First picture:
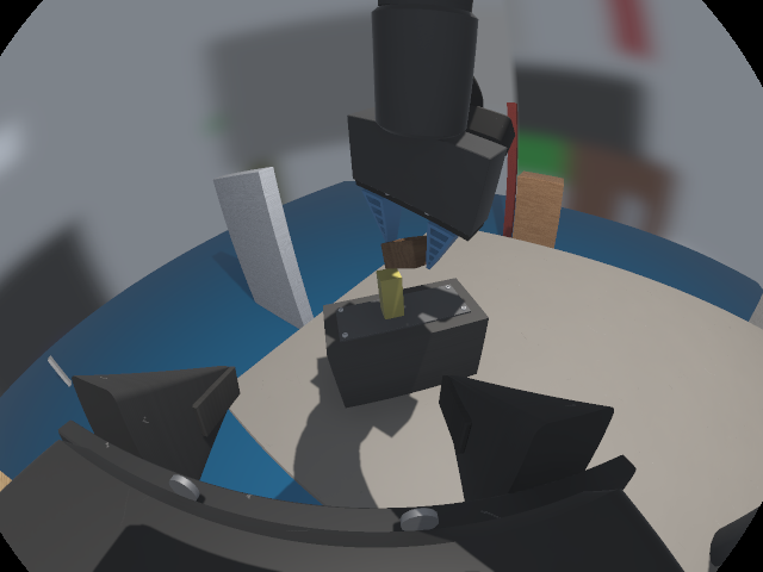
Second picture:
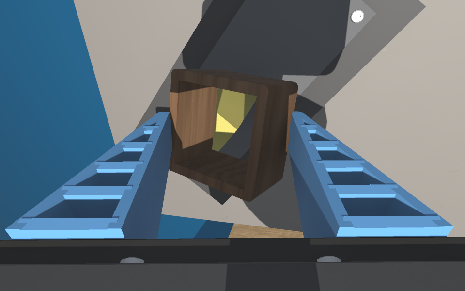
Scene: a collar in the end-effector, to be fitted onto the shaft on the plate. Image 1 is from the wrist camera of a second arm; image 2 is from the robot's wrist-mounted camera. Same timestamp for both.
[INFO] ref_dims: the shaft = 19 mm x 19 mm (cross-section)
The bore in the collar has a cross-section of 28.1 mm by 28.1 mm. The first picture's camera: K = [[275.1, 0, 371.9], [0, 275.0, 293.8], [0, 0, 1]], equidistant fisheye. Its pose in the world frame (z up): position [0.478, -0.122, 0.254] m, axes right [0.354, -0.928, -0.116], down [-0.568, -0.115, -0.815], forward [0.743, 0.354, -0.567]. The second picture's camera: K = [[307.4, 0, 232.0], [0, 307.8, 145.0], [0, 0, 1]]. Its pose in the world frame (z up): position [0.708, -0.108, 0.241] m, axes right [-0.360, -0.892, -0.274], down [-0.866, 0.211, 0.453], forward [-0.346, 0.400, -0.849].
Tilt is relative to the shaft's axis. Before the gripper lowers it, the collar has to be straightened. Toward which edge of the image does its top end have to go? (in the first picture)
Right

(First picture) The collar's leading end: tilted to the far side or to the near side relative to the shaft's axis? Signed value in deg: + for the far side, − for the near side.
-20

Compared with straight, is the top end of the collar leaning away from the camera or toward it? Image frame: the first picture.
Away

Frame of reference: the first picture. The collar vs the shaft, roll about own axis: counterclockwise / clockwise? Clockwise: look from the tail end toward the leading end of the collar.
Counterclockwise

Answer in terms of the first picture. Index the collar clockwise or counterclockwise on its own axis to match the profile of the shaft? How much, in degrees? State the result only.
Clockwise, 35 deg

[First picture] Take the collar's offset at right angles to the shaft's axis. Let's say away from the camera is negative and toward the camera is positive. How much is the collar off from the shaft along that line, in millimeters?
+4.7 mm

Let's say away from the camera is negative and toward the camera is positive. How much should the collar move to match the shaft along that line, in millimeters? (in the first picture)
-4.7 mm
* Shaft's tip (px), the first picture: [388, 273]
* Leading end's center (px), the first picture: [412, 264]
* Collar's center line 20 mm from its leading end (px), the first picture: [408, 240]
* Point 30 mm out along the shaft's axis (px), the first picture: [385, 243]
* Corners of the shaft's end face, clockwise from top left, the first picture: [375, 270], [396, 266], [402, 277], [380, 281]
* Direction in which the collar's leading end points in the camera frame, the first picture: [0.19, 0.95, 0.24]
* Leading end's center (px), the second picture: [246, 123]
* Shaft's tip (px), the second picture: [207, 130]
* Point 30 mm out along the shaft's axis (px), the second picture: [176, 166]
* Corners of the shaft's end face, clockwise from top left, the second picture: [201, 100], [237, 129], [212, 158], [178, 131]
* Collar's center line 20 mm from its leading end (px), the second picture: [213, 132]
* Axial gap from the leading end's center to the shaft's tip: 10.8 mm
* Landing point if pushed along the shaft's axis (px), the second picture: [252, 112]
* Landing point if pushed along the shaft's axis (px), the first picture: [413, 274]

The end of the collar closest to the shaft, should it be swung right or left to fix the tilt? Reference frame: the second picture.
It should be swung left.

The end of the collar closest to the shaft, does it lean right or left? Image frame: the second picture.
It leans right.
